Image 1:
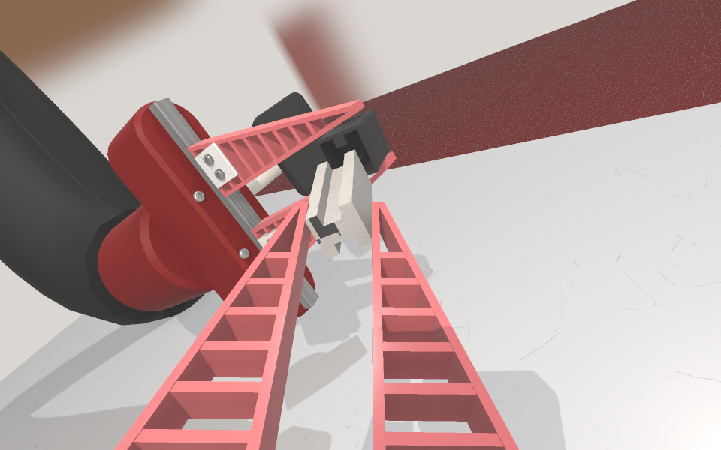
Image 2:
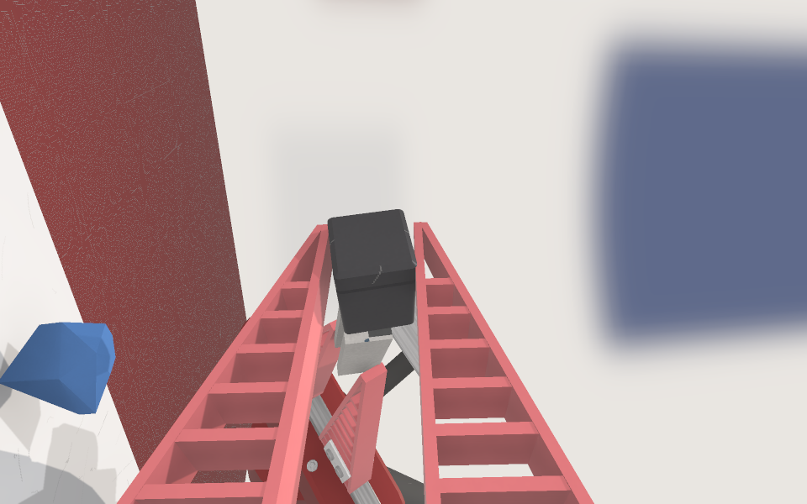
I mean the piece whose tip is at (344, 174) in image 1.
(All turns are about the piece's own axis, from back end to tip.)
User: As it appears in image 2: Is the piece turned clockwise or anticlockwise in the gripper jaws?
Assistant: Clockwise

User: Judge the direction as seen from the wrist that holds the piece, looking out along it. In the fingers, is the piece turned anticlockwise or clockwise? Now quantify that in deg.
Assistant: Anticlockwise, 23.5°

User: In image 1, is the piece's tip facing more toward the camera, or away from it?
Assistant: Away

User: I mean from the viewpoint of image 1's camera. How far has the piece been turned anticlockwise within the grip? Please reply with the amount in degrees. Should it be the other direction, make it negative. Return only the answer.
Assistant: 23.5

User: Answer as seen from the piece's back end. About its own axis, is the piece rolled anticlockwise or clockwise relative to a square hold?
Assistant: Anticlockwise
